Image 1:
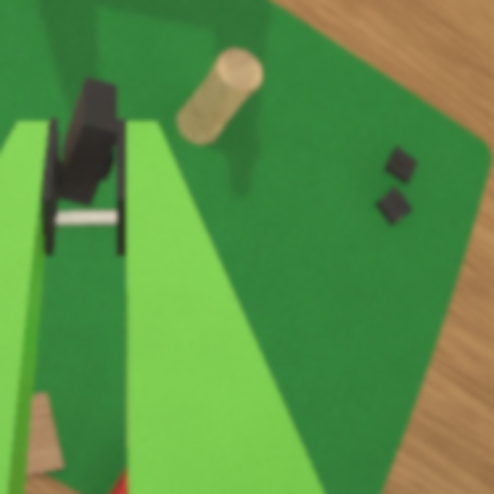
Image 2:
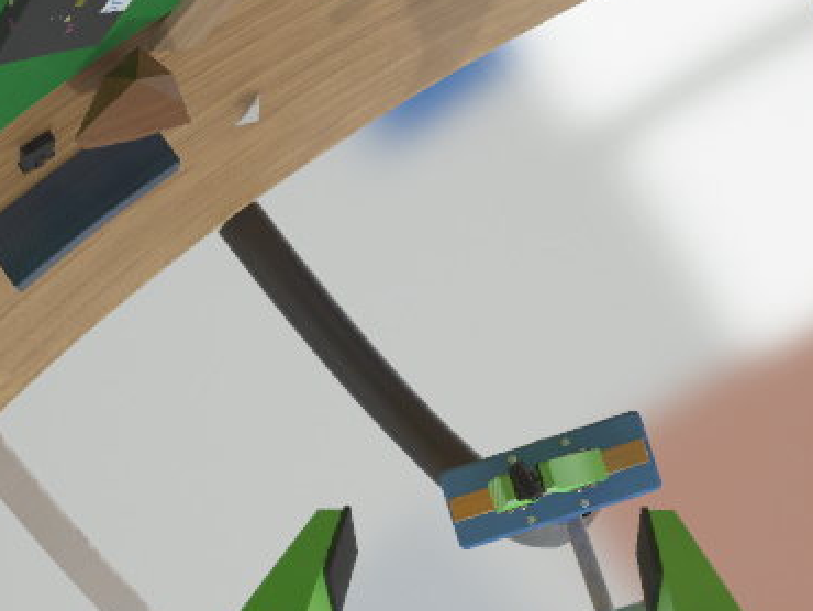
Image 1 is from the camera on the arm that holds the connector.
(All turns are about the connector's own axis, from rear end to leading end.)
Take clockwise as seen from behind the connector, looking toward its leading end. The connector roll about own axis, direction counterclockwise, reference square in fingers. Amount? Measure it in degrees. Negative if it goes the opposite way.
-18

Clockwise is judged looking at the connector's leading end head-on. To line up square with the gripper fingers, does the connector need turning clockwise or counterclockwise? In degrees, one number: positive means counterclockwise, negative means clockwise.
-18

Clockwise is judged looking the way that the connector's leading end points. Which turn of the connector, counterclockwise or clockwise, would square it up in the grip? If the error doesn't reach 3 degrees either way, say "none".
counterclockwise

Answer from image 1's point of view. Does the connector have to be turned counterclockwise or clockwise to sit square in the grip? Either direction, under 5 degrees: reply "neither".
counterclockwise
